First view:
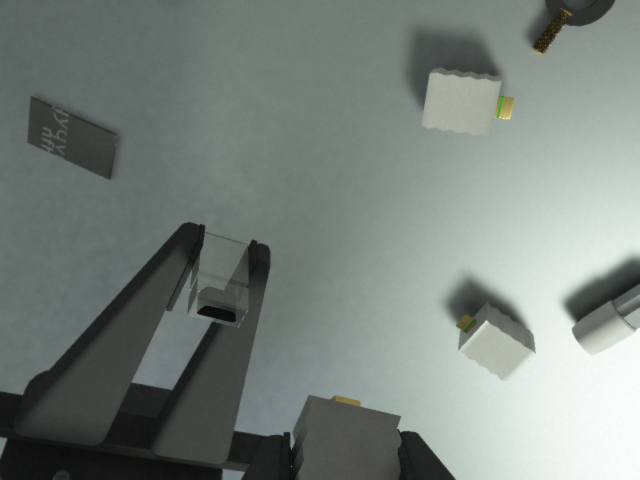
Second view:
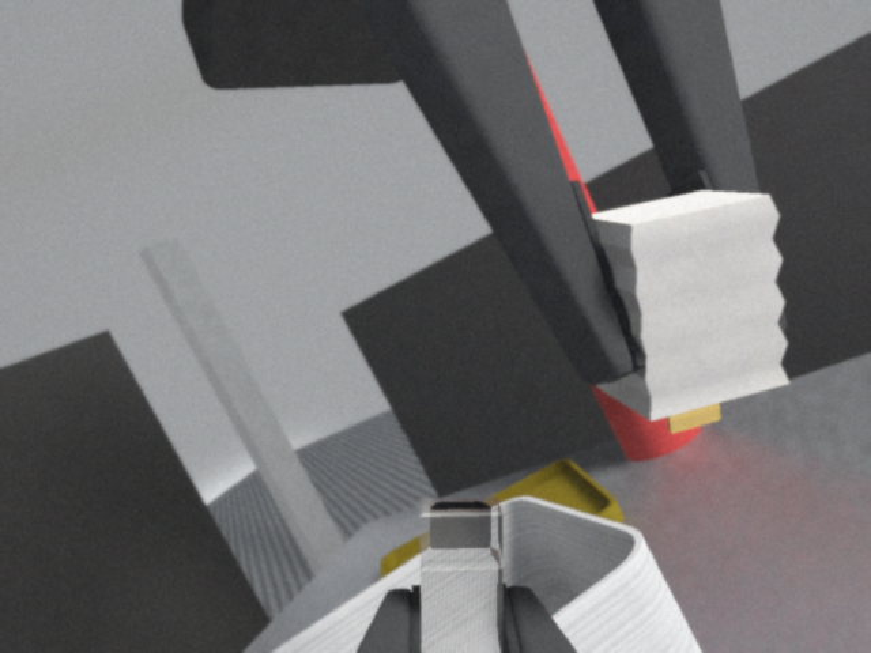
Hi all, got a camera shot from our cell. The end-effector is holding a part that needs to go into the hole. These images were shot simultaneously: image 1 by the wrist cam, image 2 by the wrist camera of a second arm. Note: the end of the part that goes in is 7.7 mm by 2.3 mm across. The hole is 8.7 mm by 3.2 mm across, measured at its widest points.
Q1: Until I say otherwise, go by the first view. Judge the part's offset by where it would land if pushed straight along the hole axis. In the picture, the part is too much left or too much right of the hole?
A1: Too much right
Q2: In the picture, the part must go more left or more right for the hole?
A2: More left
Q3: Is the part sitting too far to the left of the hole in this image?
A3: No
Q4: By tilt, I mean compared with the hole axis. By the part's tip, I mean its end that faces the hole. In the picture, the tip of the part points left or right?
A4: right
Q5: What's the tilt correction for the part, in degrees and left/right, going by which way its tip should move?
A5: 12° left
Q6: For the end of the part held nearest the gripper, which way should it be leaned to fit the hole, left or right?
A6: right
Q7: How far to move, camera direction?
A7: 17.6 mm toward the camera.
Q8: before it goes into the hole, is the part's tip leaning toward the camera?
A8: yes
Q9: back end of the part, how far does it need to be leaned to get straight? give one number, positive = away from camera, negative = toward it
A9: -2°
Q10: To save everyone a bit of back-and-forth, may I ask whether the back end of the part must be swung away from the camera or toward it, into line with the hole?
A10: Toward
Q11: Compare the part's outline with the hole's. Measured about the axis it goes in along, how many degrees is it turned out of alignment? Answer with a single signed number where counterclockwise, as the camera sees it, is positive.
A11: +12 degrees
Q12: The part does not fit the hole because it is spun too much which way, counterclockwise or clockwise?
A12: counterclockwise
